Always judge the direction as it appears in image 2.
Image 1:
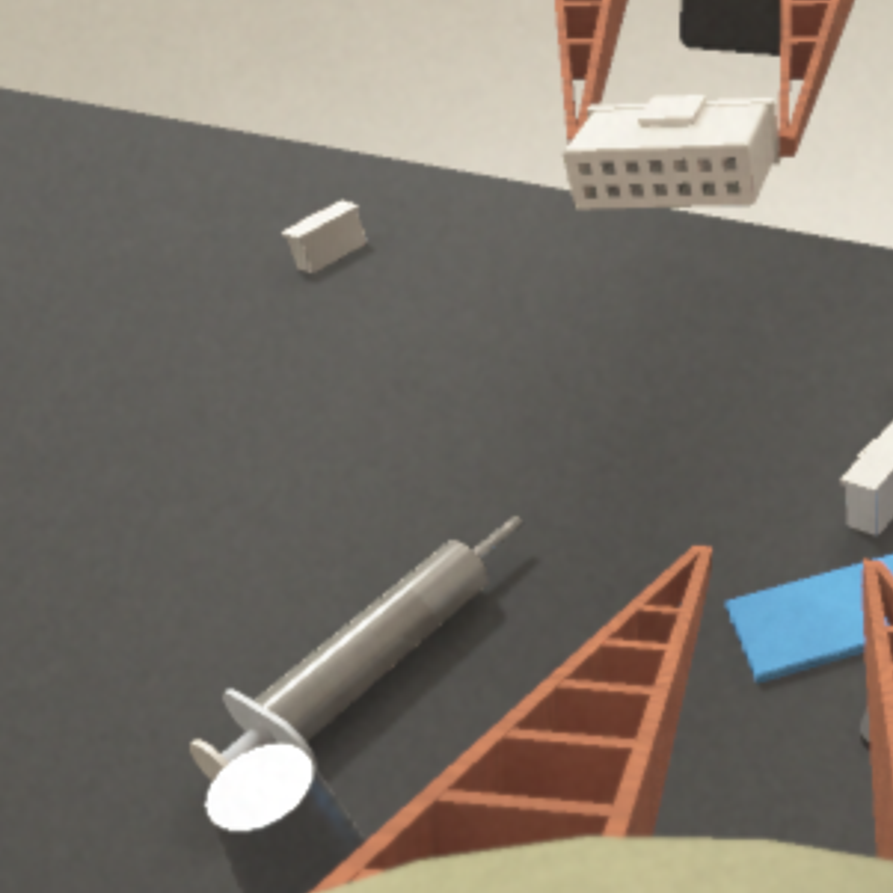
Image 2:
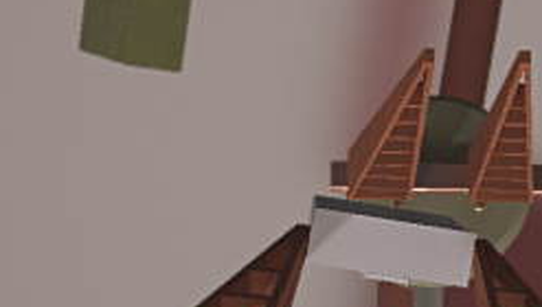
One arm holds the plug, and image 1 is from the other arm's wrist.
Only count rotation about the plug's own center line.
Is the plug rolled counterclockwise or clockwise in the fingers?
clockwise
